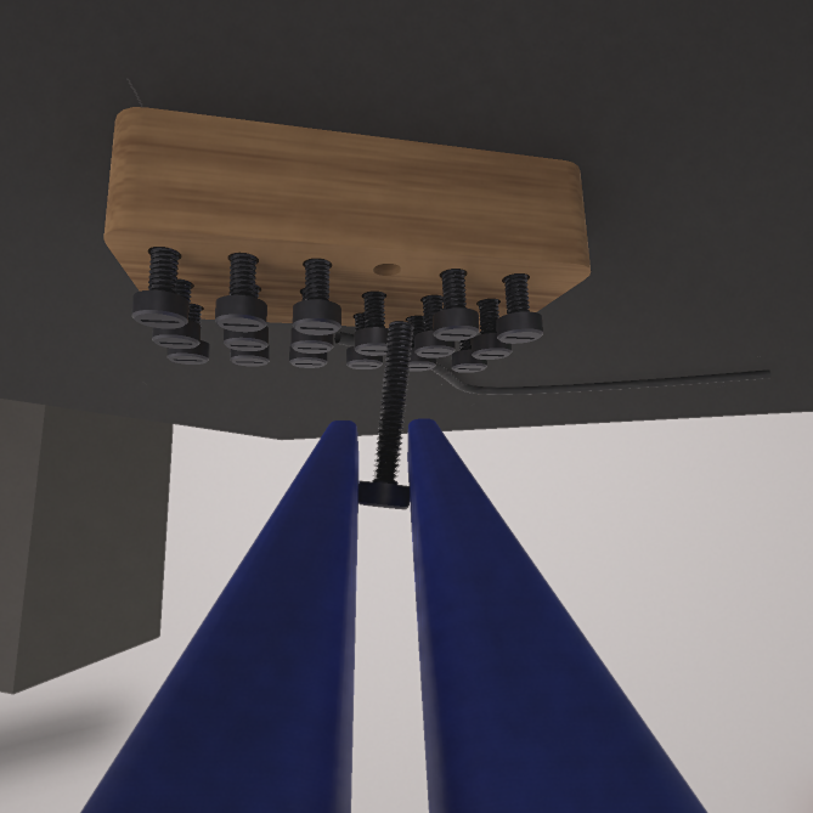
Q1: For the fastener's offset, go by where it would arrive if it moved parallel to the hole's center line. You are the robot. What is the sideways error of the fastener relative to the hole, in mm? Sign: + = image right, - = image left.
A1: +3.1 mm

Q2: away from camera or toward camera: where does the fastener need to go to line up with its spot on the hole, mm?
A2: away from camera, 3.7 mm

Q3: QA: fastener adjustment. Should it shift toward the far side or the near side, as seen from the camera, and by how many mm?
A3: Far side, 3.7 mm

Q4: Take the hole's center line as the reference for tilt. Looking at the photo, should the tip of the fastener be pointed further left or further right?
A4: It should be pointed further left.
